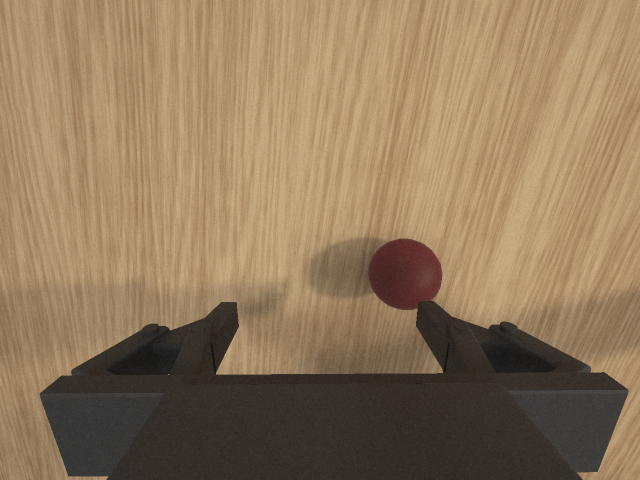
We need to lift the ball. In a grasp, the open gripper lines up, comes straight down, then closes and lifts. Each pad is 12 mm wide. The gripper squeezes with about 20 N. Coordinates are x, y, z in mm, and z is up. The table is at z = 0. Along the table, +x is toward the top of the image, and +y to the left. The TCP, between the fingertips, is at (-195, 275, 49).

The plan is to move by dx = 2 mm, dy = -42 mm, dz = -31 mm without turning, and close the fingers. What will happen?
It's held firmly, and lifts cleanly.

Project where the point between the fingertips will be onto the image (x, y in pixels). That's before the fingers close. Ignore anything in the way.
(408, 277)
